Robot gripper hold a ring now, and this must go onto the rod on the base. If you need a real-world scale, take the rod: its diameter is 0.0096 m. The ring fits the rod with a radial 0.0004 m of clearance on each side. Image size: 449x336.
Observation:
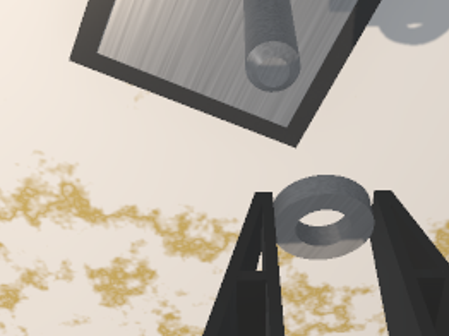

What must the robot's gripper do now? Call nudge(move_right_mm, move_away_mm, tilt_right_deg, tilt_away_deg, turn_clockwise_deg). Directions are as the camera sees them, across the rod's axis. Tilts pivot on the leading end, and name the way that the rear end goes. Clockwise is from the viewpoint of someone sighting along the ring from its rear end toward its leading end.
nudge(-5.2, -27.2, 1, -11, 0)
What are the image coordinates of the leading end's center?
[320, 208]
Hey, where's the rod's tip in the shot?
[273, 72]
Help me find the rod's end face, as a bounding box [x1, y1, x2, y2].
[257, 57, 289, 87]
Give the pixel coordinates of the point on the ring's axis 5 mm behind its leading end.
[323, 228]
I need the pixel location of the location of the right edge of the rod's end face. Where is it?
[289, 70]
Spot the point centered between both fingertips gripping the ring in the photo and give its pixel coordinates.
[321, 212]
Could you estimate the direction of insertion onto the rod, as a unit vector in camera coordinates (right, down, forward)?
[-0.01, -0.62, 0.78]
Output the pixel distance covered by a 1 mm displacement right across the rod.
5.9
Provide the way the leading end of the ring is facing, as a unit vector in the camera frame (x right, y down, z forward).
[-0.03, -0.76, 0.65]
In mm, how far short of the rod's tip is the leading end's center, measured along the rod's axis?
4.1 mm
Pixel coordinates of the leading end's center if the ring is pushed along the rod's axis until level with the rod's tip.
[318, 195]
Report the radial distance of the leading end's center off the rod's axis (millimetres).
27.7 mm
